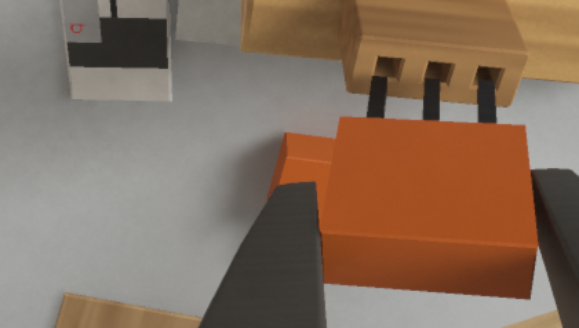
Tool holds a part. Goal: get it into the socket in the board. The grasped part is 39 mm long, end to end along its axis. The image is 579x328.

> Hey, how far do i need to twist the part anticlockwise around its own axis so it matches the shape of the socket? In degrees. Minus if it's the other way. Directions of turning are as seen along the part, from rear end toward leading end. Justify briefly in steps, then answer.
Across its leading end, its midline runs from (371, 82) to (493, 87)
Matched to the socket, that would run from (373, 72) to (491, 97)
So it's rolled about 11° anticlockwise
Answer: -11
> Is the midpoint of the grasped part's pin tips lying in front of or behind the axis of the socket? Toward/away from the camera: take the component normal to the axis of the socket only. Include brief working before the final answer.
Leading end at (432, 84), socket at (437, 74)
Gap along the axis ≈ 3.0 mm
Pushed straight in, it lands at (428, 73)
Its miss has a component of 3.1 px toward the viewer
Scale that way ≈ 5.04 px/mm
Offset = 3.1 / 5.04 = 0.6 mm
Answer: in front
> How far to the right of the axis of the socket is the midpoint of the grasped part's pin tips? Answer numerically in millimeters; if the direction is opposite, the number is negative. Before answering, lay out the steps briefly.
Leading end at (432, 84), socket at (437, 74)
Gap along the axis ≈ 3.0 mm
Pushed straight in, it lands at (428, 73)
Its miss has a component of 8.2 px to the left
Scale that way ≈ 6.51 px/mm
Offset = 8.2 / 6.51 = 1.3 mm
Answer: -1.3
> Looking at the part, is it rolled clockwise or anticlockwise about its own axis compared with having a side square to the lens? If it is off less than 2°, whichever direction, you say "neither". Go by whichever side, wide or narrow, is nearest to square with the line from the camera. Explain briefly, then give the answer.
Across its leading end, its midline runs from (371, 82) to (493, 87)
Square to the camera, that would run from (371, 82) to (493, 86)
So it's rolled about 0°
Answer: neither
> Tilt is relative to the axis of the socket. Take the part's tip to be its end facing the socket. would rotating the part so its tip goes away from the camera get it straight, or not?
no
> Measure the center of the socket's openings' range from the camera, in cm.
14.3 cm
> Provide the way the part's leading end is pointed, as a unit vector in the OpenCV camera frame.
[0.16, -0.56, 0.81]
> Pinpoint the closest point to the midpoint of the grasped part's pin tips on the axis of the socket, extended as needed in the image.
(441, 85)
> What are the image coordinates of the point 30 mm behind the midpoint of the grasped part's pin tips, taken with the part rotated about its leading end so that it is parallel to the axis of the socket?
(472, 228)
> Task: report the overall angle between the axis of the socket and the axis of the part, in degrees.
11°
